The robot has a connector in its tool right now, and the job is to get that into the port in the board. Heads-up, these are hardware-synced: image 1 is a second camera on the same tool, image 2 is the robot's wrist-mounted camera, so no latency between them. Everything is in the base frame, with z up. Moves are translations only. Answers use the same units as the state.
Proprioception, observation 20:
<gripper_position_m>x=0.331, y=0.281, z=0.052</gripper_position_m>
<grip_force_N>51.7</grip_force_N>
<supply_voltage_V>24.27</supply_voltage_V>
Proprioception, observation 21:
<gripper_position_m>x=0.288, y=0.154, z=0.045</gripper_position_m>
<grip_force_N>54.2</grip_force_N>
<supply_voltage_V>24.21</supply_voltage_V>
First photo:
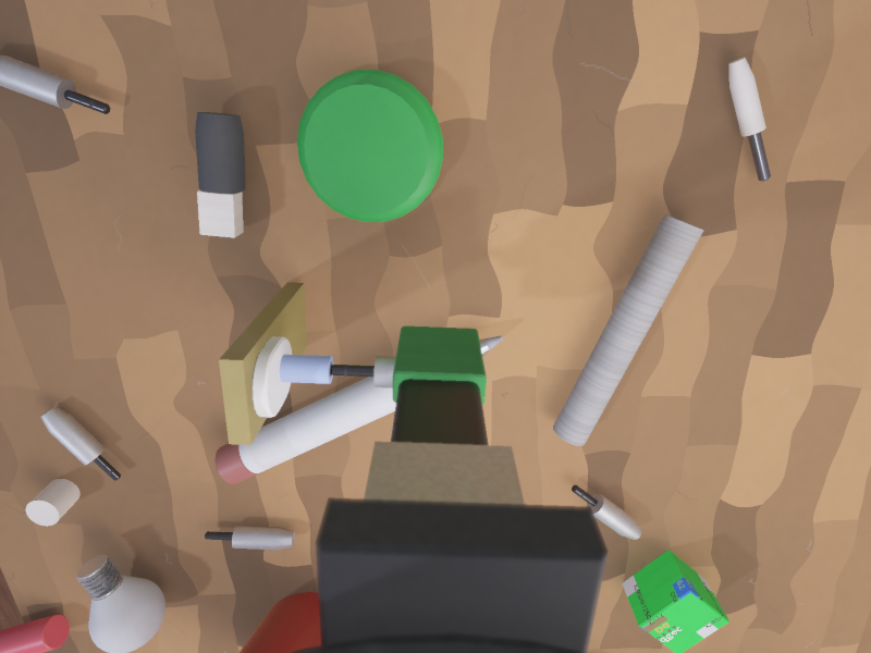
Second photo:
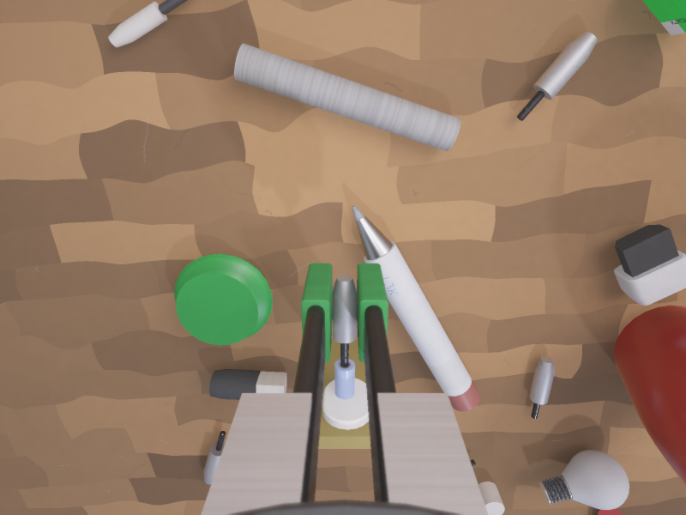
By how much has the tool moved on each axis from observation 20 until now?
x=-0.043, y=-0.127, z=-0.007
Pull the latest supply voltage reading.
24.21 V
